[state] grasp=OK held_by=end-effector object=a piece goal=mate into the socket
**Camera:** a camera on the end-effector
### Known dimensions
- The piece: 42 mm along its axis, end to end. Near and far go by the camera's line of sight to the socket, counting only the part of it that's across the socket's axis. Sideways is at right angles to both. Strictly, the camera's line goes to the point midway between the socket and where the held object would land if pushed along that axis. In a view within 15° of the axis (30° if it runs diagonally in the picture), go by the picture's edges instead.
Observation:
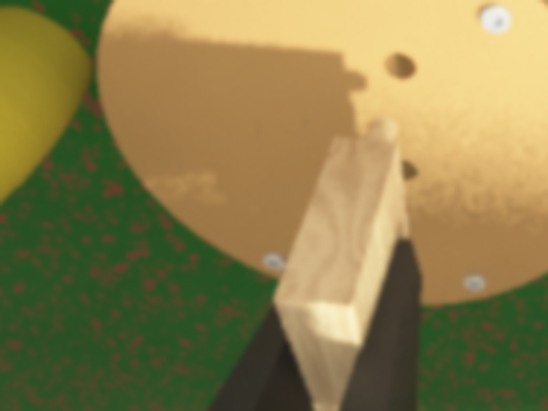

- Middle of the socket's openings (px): (401,121)
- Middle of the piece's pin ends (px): (390,176)
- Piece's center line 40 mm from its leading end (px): (336,366)
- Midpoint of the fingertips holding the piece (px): (370,251)
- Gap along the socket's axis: 11 mm
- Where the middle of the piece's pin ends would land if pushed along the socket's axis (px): (401,139)
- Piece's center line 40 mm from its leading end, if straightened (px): (336,360)

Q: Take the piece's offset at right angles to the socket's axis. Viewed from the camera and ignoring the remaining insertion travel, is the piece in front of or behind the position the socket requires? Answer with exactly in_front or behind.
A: behind

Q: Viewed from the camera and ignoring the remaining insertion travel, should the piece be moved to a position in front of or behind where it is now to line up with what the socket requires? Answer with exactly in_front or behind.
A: in_front

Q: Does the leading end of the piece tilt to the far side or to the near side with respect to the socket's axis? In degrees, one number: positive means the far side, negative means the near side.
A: -2.8

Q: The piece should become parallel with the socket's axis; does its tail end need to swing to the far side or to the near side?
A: Near side

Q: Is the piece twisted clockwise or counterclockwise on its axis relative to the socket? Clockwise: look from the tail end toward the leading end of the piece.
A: Counterclockwise

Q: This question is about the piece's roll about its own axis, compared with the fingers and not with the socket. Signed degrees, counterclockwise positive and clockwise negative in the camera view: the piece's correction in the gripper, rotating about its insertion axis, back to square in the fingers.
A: 7.9°

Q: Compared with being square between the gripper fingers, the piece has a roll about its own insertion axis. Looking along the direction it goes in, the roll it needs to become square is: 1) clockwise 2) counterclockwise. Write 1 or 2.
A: 2
